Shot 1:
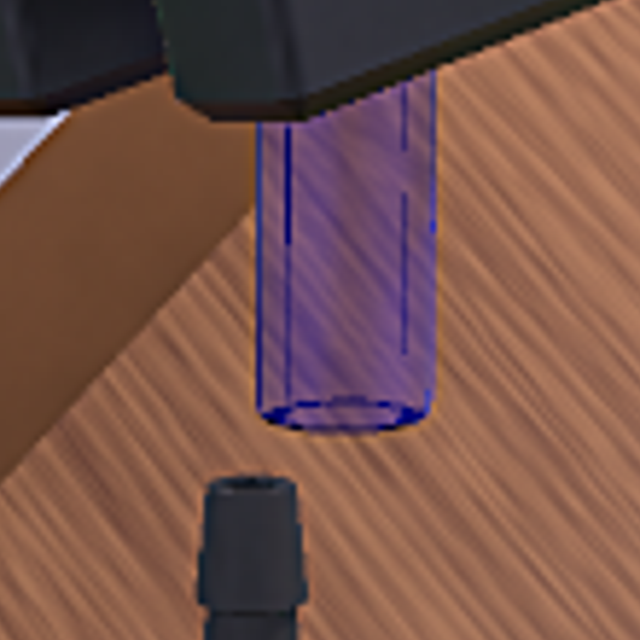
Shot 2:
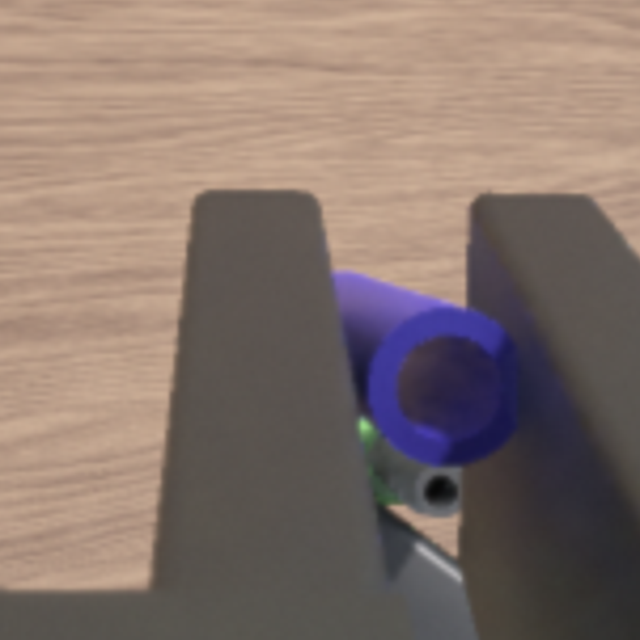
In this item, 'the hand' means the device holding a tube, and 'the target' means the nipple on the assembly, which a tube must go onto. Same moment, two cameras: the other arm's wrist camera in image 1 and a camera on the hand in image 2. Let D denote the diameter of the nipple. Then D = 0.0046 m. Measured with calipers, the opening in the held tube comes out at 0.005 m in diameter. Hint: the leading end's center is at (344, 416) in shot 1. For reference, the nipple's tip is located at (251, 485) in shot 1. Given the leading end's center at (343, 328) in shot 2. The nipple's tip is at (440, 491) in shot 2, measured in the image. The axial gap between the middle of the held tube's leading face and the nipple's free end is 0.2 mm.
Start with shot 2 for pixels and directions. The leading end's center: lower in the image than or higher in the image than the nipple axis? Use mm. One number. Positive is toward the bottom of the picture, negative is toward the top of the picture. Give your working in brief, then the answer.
Leading end at (343, 328), nipple at (440, 491)
Gap along the axis ≈ 0.2 mm
Pushed straight on, it lands at (343, 327)
Its miss has a component of 164.4 px toward the top of the picture
Scale that way ≈ 15.15 px/mm
Offset = 164.4 / 15.15 = 10.9 mm
Answer: -10.9
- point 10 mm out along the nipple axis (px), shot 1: (251, 229)
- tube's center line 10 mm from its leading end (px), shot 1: (345, 182)
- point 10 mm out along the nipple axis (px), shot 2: (467, 514)
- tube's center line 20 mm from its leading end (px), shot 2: (385, 351)
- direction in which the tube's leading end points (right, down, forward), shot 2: [-0.06, 0.02, 1.00]
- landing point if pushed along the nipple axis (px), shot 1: (344, 420)
